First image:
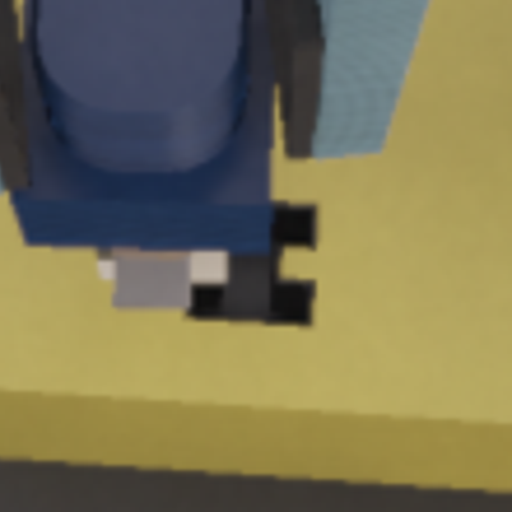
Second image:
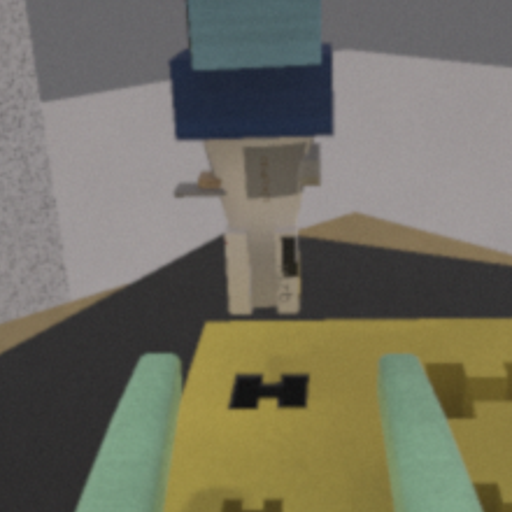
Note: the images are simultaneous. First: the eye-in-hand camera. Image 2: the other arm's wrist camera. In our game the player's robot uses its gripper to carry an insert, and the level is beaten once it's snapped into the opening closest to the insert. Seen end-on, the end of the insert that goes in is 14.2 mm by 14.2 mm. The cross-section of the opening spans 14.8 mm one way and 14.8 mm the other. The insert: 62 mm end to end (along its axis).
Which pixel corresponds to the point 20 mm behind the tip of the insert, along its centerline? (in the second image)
(261, 209)
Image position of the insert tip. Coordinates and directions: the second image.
(266, 302)
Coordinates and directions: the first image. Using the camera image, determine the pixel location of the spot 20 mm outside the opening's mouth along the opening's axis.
(261, 209)
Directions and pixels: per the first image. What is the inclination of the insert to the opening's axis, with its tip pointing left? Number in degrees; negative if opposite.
-3
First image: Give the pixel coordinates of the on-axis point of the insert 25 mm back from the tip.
(157, 146)
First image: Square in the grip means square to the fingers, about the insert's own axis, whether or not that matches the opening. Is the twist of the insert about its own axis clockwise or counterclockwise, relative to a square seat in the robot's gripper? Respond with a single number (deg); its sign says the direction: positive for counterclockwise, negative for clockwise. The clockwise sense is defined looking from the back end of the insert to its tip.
-8
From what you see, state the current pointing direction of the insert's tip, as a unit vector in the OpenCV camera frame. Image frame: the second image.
[0.04, 0.91, 0.42]
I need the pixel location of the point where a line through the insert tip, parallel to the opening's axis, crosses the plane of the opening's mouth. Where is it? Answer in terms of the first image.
(164, 261)
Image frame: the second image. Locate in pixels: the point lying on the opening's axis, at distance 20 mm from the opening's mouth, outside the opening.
(265, 301)
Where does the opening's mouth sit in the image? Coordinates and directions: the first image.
(251, 260)
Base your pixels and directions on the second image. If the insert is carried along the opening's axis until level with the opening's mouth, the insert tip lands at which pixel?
(269, 367)
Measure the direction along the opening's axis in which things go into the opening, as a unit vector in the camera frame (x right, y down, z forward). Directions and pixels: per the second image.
[0.04, 0.88, 0.47]
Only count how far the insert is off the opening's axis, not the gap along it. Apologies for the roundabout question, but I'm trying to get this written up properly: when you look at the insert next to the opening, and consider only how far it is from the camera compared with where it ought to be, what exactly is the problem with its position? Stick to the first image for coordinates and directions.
It's too close to the camera
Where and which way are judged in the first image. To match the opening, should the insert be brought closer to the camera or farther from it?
Farther
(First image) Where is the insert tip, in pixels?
(165, 222)
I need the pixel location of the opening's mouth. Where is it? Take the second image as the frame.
(269, 390)
